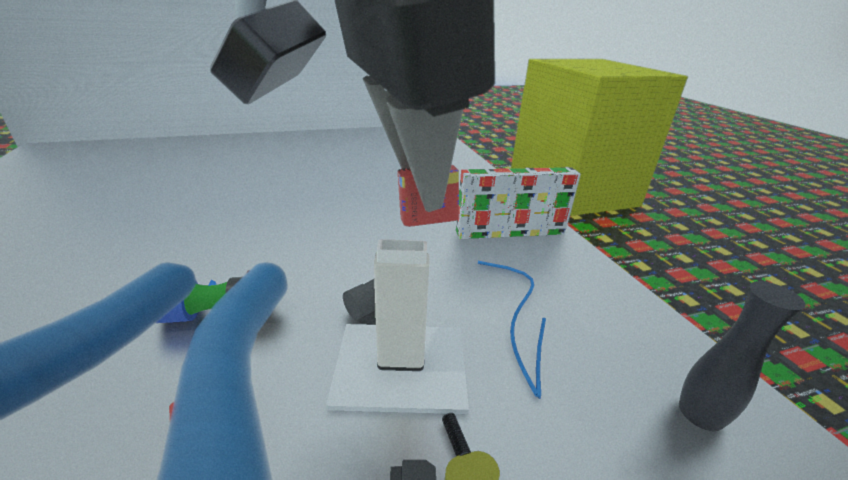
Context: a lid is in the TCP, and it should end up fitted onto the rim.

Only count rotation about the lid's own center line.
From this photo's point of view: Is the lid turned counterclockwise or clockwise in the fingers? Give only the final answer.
Clockwise

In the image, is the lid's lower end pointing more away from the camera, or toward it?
Away
